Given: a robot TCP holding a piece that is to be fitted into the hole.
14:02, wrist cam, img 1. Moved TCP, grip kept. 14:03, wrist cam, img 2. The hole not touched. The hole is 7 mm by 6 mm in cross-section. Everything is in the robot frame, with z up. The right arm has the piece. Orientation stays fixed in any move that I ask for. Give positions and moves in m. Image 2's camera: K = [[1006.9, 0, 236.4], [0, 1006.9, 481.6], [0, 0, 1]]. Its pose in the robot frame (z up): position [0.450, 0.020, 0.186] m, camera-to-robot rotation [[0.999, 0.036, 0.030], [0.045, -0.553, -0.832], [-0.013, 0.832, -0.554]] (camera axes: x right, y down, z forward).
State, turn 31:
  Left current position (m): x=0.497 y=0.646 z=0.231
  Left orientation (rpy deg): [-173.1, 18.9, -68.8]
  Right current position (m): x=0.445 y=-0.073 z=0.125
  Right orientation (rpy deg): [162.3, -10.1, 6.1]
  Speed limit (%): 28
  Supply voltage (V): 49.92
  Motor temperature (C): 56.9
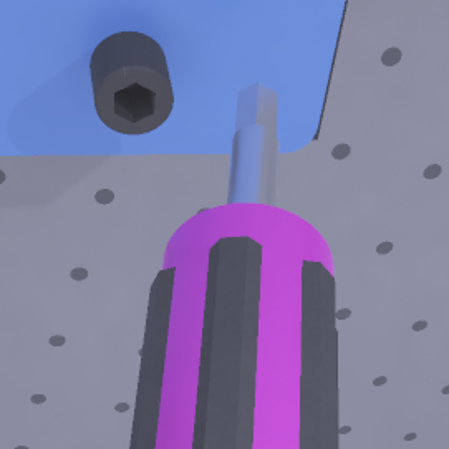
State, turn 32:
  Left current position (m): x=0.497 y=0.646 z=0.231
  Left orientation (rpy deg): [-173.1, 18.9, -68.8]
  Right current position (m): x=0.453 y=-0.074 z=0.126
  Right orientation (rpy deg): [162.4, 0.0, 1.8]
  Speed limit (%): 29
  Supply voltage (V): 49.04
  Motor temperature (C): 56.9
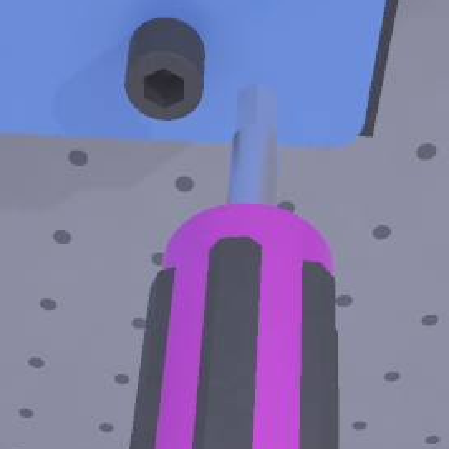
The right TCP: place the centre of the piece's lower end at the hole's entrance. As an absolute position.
x=0.439 y=-0.076 z=0.122
